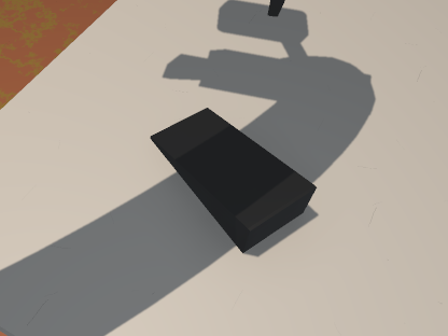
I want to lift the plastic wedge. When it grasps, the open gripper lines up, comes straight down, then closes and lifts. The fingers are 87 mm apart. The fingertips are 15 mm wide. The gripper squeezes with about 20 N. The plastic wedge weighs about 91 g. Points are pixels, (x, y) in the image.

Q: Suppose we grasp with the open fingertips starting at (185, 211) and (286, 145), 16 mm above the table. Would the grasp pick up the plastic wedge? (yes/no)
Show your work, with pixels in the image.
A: Way in: clear.
The fingers overlap it by 8 mm from their tips.
Width at the pads: 52 mm
Once gripped, the pads press on it head-on.
Weight: about 91 g
Center of mass: (238, 180), 0 mm horizontally from the middle of where it's gripped
The pads can hold that.
Answer: yes
